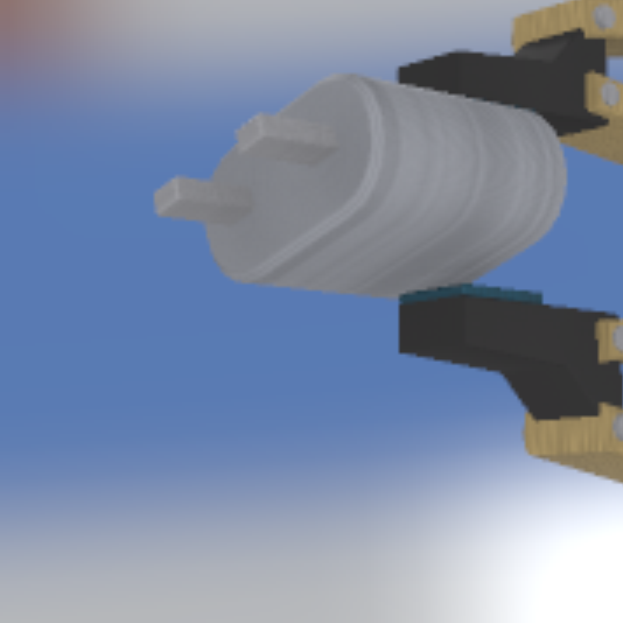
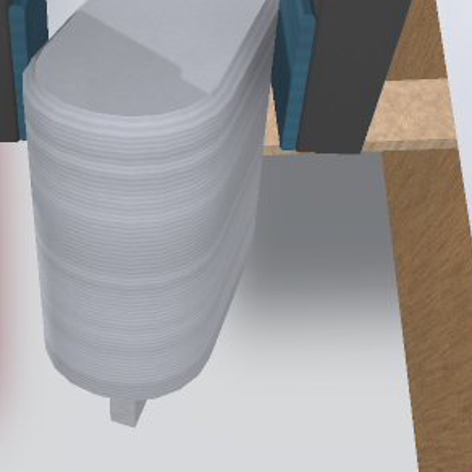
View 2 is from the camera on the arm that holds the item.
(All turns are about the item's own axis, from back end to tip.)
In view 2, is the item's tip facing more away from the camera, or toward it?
away

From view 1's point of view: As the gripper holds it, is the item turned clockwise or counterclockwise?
counterclockwise

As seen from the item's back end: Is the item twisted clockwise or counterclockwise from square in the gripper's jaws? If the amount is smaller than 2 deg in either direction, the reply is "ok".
clockwise
